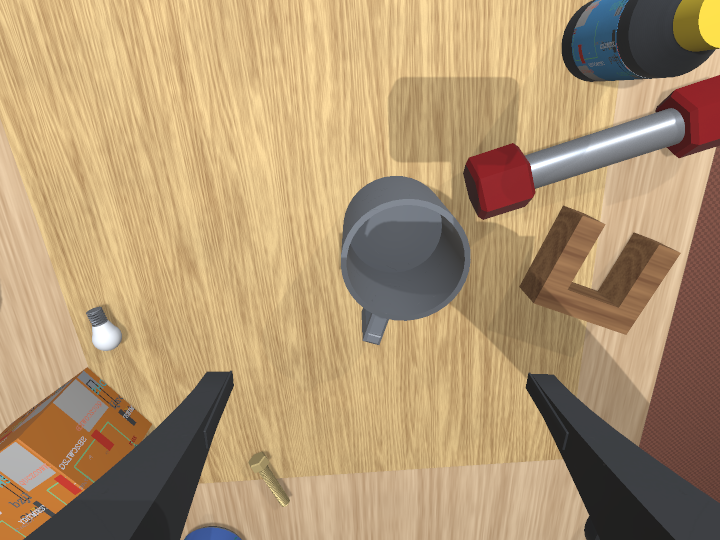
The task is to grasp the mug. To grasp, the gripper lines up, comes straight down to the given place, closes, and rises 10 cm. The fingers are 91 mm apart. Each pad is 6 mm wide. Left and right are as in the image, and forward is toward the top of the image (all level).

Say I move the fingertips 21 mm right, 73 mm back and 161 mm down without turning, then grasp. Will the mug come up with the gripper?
Yes.
